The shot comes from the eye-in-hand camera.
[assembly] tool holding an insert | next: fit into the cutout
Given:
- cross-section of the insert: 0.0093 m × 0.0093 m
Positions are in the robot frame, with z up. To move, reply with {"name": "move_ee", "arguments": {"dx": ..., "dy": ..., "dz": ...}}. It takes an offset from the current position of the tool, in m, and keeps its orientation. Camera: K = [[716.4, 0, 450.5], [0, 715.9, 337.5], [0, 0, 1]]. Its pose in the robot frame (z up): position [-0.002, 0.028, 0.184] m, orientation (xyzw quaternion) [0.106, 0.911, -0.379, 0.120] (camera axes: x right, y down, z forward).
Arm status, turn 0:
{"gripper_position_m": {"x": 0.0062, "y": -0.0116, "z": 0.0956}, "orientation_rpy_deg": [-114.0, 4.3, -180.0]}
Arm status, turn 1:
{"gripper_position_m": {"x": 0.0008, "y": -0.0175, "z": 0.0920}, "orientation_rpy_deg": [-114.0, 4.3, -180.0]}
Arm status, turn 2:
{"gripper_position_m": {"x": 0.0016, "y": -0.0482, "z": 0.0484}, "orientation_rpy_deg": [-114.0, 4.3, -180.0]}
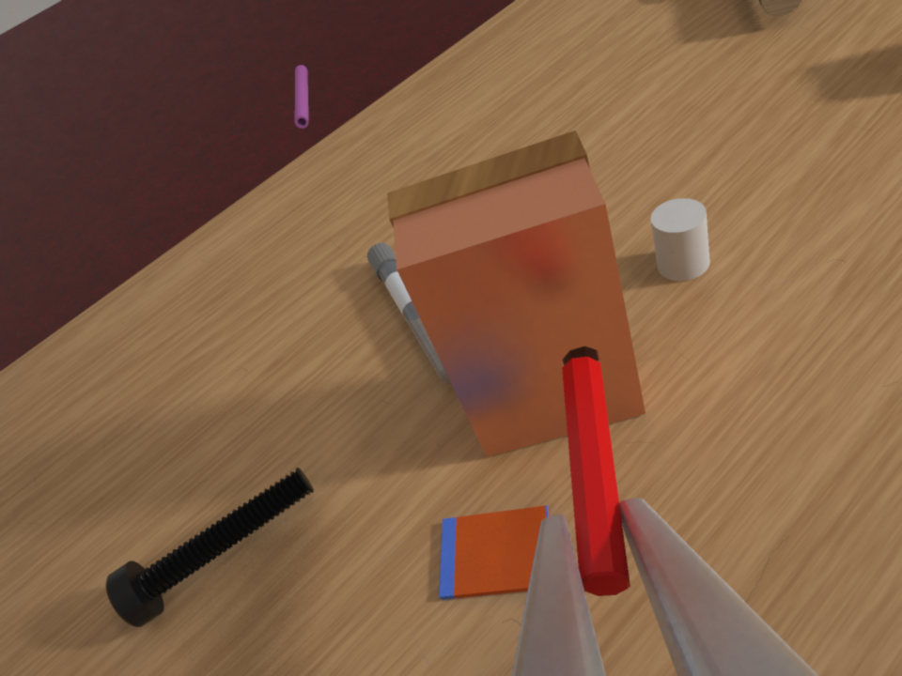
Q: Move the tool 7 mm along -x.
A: {"name": "move_ee", "arguments": {"dx": -0.0070, "dy": 0.0000, "dz": 0.0000}}

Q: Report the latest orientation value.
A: [-114.0, 4.3, -180.0]

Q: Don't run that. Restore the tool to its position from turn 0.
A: {"name": "move_ee", "arguments": {"dx": 0.0046, "dy": 0.0366, "dz": 0.0472}}

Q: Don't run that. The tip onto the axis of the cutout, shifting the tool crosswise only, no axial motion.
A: {"name": "move_ee", "arguments": {"dx": -0.0009, "dy": 0.0000, "dz": -0.0161}}
